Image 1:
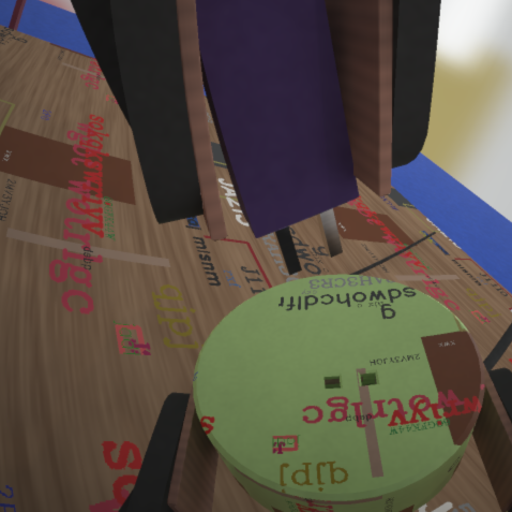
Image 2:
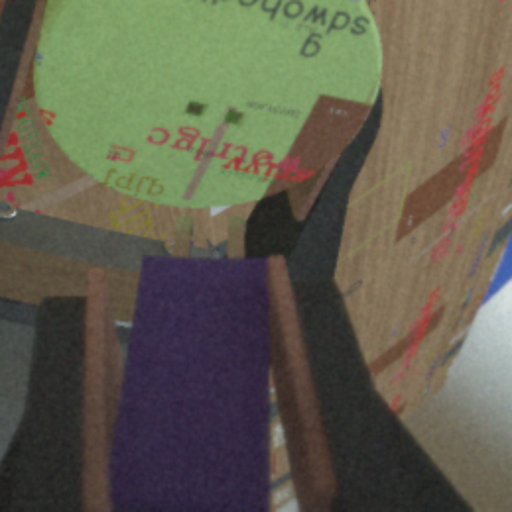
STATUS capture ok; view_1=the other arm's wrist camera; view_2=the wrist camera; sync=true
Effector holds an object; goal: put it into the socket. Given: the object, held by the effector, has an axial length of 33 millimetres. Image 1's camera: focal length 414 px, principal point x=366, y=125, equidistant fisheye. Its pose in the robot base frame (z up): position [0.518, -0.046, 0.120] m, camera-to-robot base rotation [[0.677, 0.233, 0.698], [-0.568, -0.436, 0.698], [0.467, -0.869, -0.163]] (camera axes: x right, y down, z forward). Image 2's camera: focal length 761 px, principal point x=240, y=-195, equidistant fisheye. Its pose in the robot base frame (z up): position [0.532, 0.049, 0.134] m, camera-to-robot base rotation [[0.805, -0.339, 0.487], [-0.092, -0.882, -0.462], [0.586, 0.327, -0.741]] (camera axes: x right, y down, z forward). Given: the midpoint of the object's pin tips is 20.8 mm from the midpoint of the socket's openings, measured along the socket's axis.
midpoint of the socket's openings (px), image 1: x=350, y=379
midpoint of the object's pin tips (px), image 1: x=314, y=260
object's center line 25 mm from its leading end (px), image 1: x=258, y=36
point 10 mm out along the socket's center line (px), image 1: x=347, y=334
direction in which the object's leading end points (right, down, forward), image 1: [0.15, 0.92, 0.37]
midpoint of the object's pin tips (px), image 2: x=211, y=221
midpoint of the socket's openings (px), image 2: x=214, y=114
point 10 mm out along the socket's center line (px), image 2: x=222, y=169
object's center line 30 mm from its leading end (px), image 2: x=191, y=491
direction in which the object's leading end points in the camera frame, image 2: [0.02, -0.25, 0.97]
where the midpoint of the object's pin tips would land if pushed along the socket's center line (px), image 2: x=195, y=96
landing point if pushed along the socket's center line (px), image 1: x=326, y=370

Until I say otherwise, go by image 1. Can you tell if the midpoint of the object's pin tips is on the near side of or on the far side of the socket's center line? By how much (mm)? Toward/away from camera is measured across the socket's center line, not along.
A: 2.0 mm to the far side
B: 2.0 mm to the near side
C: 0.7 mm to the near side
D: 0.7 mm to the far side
A

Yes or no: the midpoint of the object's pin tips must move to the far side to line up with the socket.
no

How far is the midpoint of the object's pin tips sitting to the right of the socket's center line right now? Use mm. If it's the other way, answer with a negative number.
-3.2

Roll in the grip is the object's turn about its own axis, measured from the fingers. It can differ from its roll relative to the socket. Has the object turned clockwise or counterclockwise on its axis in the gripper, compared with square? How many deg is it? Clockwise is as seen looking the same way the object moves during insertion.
0 degrees

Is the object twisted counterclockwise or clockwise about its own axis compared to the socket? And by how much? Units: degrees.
counterclockwise, 22 degrees

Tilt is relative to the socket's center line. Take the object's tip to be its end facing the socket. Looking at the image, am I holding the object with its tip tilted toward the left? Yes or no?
No

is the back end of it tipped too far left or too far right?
left

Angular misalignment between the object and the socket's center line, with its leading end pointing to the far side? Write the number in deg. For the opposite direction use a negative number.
1

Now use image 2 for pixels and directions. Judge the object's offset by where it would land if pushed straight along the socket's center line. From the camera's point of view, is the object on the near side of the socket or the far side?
The near side.

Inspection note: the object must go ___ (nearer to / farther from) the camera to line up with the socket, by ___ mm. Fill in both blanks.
Farther from, 3.2 mm

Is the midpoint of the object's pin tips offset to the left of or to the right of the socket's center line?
left

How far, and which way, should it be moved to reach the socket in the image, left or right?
2.0 mm right
